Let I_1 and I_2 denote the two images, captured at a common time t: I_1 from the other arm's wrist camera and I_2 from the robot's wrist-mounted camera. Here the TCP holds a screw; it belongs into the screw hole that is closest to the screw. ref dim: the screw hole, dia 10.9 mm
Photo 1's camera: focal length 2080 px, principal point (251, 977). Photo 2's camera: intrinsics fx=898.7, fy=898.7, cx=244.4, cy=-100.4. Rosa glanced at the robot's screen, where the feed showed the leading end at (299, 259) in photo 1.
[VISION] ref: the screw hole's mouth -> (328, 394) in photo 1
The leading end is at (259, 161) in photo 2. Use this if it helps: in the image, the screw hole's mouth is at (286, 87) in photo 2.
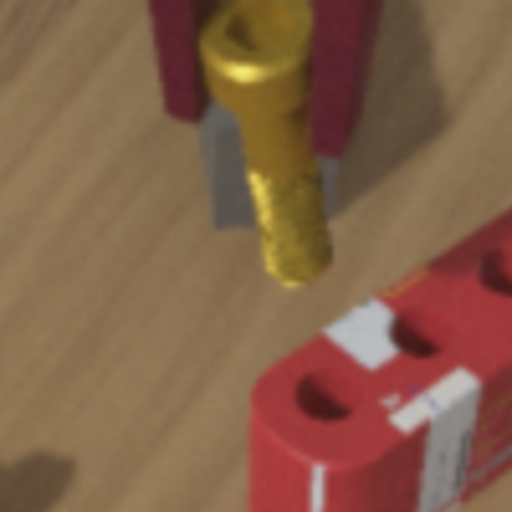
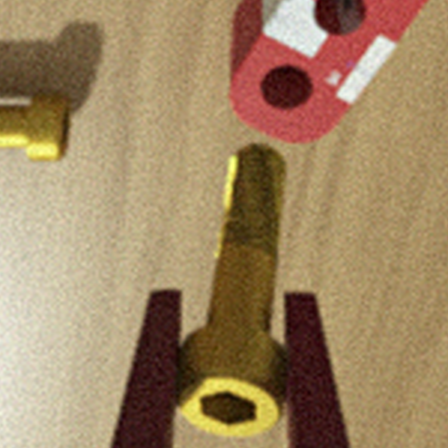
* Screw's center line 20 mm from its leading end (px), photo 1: (282, 161)
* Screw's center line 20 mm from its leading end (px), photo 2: (247, 258)
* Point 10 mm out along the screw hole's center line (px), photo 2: (288, 116)
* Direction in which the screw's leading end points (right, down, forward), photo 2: [0.11, -0.51, 0.85]
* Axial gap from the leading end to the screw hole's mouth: 25 mm
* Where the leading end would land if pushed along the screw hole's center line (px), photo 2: (257, 84)
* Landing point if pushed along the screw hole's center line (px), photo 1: (293, 383)
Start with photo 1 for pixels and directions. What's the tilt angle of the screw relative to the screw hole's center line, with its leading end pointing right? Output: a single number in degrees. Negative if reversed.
9
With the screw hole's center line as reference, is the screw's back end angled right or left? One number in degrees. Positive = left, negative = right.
9
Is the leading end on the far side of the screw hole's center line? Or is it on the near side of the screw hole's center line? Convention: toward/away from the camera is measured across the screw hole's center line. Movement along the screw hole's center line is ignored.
Far side
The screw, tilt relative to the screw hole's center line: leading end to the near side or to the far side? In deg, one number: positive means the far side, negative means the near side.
8
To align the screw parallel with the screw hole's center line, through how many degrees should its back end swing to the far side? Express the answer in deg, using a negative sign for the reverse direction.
8
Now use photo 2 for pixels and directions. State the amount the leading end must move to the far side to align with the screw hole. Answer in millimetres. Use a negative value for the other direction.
1
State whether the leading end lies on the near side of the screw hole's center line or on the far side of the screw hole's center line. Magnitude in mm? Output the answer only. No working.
1 mm to the near side
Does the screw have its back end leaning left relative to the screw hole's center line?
Yes
